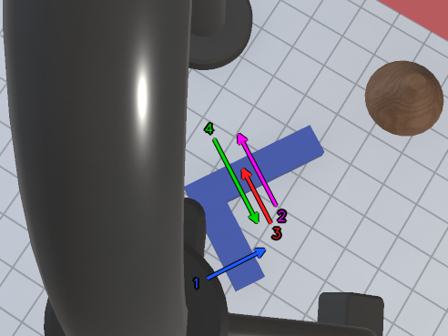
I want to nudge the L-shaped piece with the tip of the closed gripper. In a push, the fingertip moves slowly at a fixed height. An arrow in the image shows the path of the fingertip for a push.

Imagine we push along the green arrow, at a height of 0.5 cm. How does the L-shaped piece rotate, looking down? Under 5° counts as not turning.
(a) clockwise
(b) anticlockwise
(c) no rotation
c
